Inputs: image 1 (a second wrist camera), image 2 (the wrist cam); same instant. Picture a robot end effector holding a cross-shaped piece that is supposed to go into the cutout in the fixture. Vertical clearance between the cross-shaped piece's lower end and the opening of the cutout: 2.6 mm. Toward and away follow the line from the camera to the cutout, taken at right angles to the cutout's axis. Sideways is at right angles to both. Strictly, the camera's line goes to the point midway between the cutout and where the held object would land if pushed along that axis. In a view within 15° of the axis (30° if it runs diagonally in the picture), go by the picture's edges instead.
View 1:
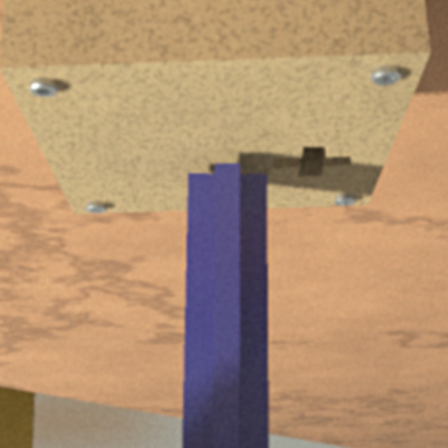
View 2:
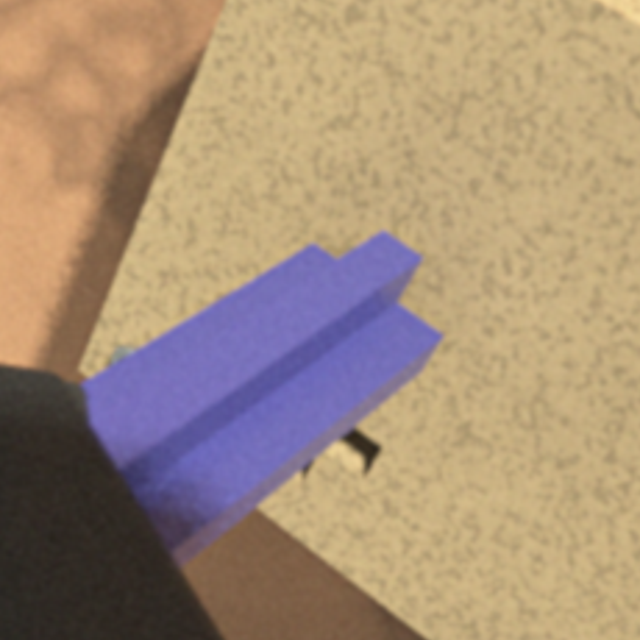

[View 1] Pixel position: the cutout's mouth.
(312, 162)
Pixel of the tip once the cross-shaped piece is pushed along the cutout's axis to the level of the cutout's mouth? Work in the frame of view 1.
(227, 164)
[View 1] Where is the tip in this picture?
(227, 177)
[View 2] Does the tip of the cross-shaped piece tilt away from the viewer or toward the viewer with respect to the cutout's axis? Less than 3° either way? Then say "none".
none
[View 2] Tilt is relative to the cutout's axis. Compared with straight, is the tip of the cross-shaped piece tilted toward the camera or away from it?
The tip is tilted 1.8° away from the camera.
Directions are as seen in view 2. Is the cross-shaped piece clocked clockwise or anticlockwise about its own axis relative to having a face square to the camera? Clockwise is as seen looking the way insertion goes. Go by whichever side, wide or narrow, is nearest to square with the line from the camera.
anticlockwise
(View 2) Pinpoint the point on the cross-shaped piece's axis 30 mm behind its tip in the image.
(186, 434)
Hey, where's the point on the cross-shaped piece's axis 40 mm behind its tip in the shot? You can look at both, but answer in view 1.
(225, 397)
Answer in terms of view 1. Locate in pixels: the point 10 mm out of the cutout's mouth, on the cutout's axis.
(315, 213)
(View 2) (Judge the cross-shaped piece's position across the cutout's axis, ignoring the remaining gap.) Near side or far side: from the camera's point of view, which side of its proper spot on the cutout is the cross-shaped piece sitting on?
Near side
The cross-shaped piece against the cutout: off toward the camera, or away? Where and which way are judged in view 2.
toward the camera
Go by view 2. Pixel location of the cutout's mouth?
(312, 418)
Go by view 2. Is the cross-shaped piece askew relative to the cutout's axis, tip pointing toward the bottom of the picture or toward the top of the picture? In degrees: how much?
down, 0.9°
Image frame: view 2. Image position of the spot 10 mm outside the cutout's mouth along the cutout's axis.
(259, 461)
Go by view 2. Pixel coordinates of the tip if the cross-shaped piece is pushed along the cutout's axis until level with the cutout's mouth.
(380, 296)
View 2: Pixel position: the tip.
(367, 306)
